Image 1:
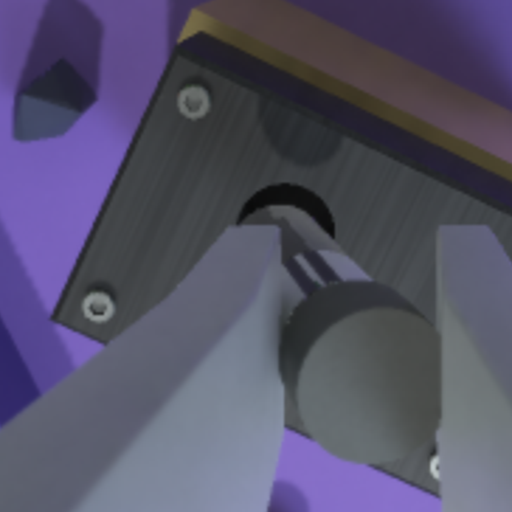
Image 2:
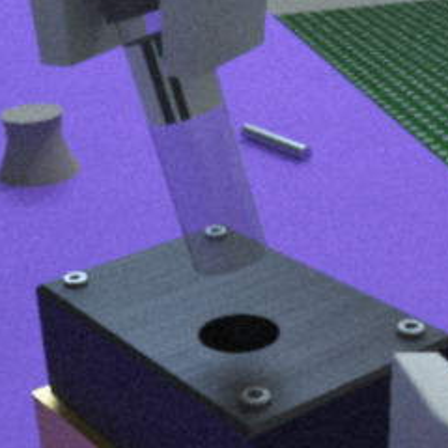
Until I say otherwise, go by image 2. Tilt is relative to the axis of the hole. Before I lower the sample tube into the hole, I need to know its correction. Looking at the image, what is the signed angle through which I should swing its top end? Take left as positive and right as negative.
-14°
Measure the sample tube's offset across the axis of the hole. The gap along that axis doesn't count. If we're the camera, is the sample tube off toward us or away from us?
toward us
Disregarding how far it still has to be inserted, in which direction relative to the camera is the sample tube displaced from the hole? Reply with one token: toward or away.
toward
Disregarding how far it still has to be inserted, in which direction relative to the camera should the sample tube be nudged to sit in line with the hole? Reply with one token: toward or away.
away
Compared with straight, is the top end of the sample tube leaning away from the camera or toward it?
Away
